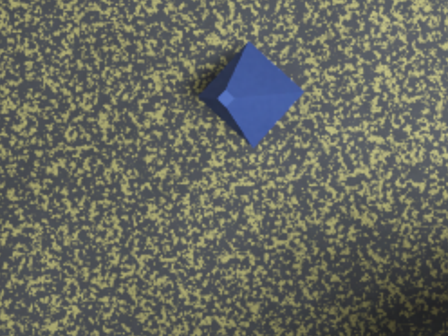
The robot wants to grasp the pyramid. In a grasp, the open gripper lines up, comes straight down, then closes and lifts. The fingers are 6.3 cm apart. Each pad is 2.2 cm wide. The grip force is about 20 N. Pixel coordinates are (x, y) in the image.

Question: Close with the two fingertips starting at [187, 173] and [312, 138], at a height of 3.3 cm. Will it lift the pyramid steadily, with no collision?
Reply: No.
